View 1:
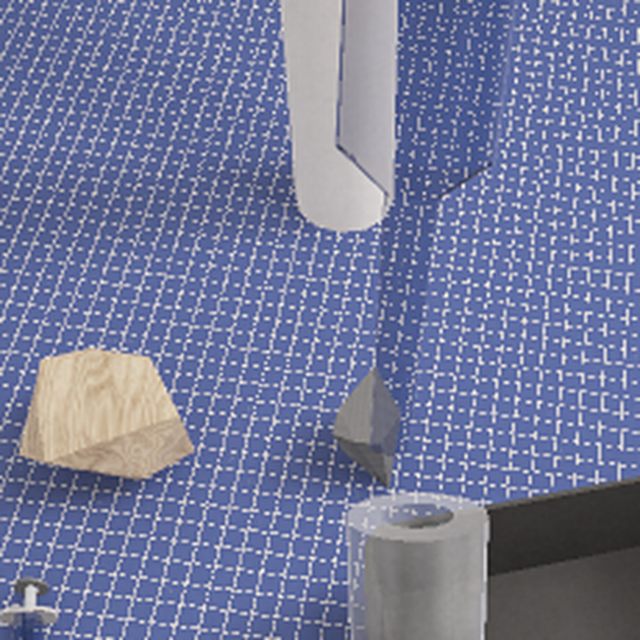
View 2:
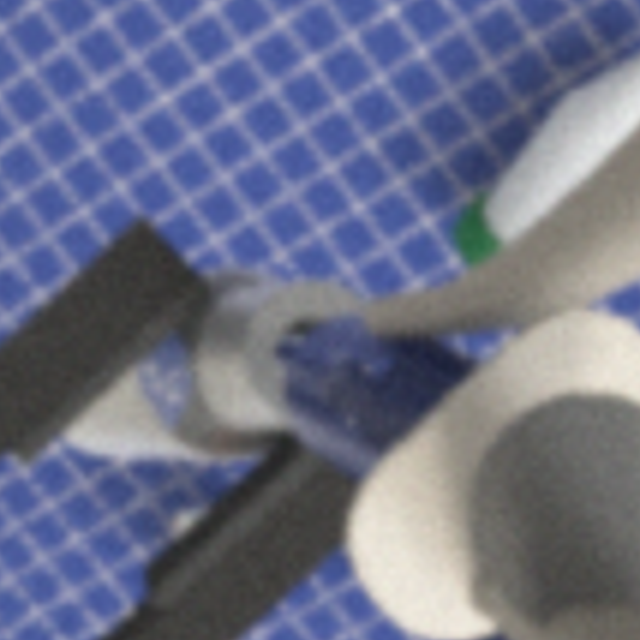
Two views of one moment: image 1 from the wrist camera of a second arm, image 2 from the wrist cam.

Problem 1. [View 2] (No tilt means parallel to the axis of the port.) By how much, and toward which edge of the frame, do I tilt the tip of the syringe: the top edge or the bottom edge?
9° toward the bottom edge

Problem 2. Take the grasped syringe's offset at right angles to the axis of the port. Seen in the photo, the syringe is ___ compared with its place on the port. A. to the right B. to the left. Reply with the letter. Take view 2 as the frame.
B
